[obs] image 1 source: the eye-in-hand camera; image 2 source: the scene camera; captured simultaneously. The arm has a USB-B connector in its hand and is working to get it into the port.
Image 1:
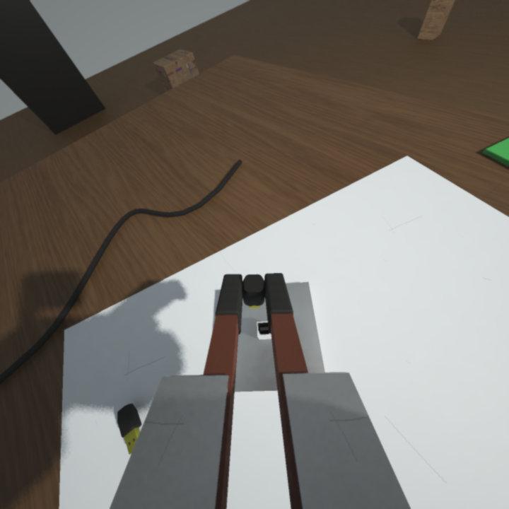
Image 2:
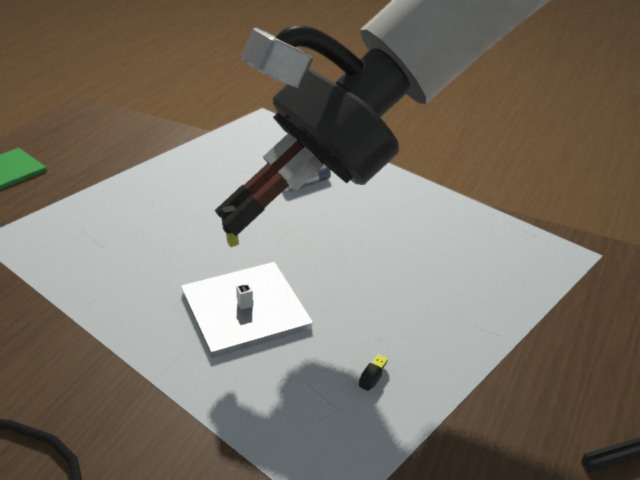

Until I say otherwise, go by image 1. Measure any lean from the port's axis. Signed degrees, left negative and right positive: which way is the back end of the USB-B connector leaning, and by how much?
+9°
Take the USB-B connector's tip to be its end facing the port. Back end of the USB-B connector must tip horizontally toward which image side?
Left
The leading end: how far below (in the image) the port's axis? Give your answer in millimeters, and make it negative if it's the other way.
-6
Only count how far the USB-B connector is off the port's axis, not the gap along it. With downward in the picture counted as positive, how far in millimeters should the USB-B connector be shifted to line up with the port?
+6 mm
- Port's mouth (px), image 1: (264, 328)
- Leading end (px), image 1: (254, 302)
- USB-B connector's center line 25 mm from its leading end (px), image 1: (253, 286)
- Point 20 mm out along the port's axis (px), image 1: (260, 322)
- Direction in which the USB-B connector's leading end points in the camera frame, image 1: [0.01, 0.52, 0.85]
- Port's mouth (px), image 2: (244, 288)
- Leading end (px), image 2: (233, 244)
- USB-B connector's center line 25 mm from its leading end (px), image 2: (229, 214)
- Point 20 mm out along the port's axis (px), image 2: (243, 268)
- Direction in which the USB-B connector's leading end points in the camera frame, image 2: [0.06, 0.88, 0.48]
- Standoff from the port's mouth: 45 mm
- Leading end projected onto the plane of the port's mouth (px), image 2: (236, 290)
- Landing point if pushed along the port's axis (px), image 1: (263, 319)
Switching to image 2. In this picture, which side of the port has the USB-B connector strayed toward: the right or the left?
It has strayed toward the left.
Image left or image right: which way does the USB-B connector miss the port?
Image left
